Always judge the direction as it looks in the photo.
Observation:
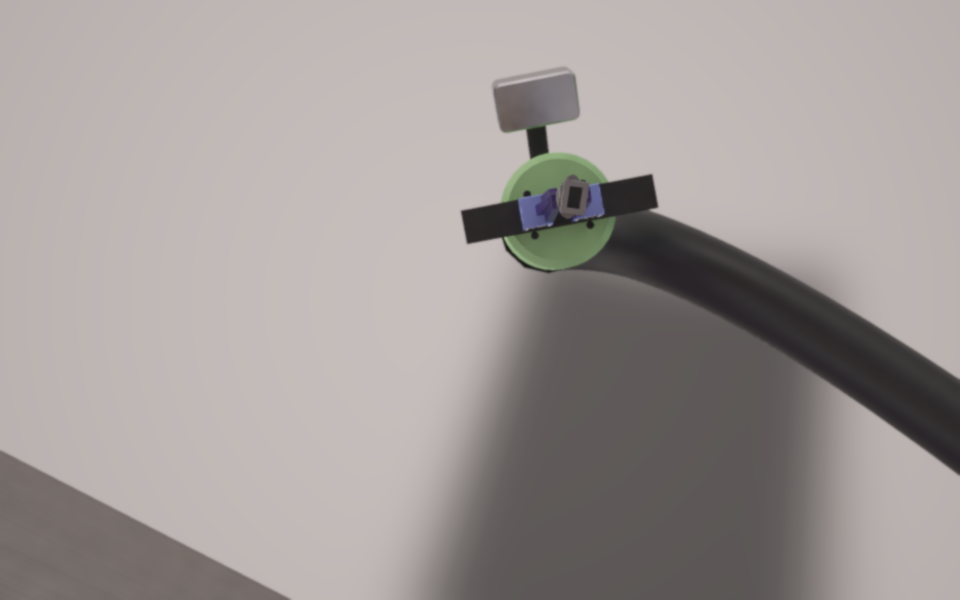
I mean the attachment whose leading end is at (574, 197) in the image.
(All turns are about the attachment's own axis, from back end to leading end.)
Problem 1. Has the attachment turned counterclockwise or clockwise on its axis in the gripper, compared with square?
Clockwise

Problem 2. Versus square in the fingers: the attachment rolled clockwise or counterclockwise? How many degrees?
18° clockwise
